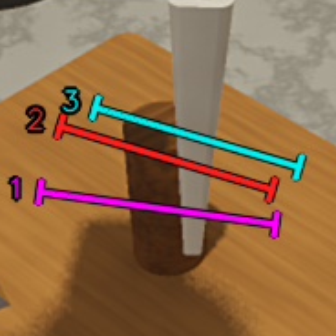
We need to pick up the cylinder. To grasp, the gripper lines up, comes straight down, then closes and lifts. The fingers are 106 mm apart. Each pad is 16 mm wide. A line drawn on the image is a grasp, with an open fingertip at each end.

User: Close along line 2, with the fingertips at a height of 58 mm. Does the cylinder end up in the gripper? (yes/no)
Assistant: yes
